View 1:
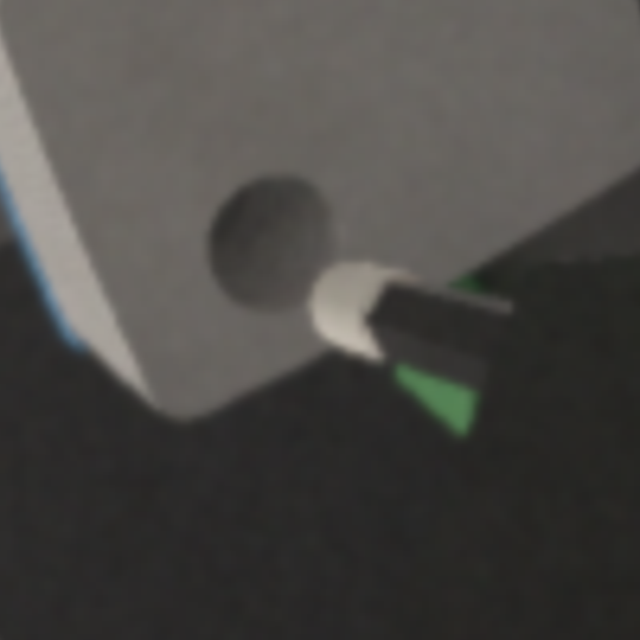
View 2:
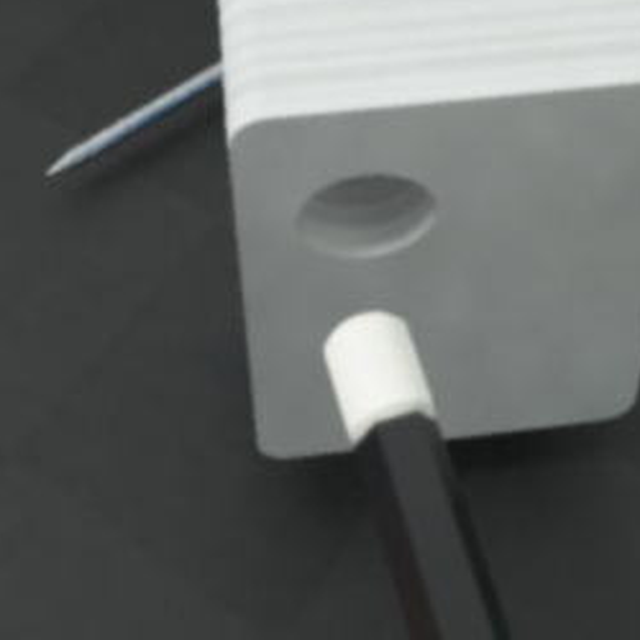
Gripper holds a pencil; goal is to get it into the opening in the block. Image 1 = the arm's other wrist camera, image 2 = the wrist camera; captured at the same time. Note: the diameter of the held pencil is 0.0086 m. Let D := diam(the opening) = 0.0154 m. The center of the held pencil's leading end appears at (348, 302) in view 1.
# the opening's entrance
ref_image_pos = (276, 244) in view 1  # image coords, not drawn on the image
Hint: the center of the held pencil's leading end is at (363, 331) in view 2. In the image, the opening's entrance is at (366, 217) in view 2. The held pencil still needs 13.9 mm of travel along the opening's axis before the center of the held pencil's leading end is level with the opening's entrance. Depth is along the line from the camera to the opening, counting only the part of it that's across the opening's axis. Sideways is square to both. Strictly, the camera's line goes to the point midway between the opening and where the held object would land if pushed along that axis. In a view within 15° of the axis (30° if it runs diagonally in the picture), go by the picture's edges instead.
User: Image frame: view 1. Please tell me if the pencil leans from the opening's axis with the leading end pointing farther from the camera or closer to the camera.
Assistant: Farther
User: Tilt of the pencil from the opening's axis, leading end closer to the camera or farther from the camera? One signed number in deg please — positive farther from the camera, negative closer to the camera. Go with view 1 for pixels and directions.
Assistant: 8
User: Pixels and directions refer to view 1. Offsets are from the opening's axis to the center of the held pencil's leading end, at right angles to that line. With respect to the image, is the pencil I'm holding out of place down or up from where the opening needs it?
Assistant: down
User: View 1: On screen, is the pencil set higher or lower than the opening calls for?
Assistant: lower
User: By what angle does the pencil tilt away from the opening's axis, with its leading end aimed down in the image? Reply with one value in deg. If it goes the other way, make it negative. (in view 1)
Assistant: 5
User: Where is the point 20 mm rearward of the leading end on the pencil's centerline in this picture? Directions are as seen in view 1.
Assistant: (457, 336)
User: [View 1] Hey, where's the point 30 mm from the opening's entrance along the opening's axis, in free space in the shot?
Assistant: (442, 333)
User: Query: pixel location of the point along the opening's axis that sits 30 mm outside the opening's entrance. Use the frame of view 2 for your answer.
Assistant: (403, 484)
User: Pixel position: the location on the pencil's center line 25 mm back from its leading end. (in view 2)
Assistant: (439, 570)
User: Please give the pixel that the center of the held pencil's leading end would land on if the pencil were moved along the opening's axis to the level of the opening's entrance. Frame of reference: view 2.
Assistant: (348, 216)
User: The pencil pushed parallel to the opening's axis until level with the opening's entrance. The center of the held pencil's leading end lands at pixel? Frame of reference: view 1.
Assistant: (278, 262)
